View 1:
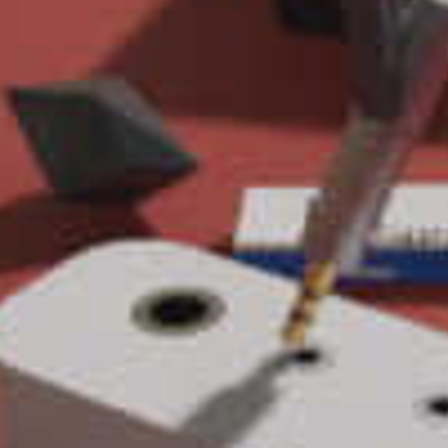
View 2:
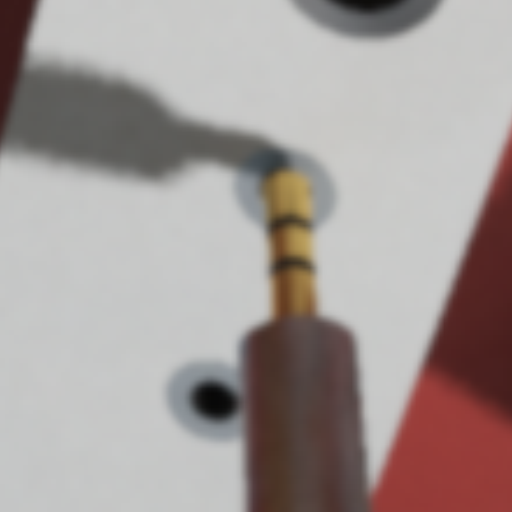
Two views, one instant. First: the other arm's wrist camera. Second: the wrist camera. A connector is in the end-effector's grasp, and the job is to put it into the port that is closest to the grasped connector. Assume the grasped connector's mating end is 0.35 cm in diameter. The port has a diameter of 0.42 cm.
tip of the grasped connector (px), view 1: [289, 342]
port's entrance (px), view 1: [305, 357]
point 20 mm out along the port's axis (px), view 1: [298, 221]
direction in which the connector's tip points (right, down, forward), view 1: [-0.38, 0.84, 0.37]
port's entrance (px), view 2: [285, 191]
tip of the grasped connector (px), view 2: [285, 179]
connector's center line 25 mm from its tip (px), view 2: [306, 492]
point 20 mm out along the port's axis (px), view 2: [239, 362]
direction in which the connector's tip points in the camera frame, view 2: [-0.04, -0.68, 0.73]
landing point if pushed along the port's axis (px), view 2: [289, 167]
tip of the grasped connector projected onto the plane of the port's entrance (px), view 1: [290, 353]

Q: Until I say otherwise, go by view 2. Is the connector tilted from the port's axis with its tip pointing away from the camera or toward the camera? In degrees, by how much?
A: toward, 18 degrees

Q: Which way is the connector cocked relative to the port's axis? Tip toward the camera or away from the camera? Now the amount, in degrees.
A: toward, 18 degrees

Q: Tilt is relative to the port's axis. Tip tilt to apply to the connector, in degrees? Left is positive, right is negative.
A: -16°

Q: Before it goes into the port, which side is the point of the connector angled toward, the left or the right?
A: It's angled toward the left.

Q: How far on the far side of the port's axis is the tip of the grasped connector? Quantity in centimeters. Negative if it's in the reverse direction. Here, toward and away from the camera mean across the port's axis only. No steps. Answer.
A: -0.22

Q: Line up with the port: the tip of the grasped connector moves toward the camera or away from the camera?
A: away

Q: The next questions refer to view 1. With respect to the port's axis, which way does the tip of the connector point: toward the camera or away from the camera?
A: toward

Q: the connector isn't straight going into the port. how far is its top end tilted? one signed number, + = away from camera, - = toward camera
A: +3°
